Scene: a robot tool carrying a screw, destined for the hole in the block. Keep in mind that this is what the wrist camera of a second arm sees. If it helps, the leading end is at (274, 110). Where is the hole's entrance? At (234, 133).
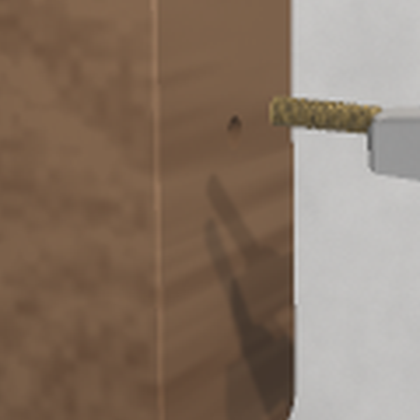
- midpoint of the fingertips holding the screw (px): (400, 134)
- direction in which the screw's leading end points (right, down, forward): [-0.94, -0.08, 0.32]
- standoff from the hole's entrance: 0.0159 m
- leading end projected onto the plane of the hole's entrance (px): (163, 104)
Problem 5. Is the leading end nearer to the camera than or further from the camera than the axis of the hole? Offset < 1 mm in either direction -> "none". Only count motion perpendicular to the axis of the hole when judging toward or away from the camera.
nearer
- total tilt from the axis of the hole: 6.4°
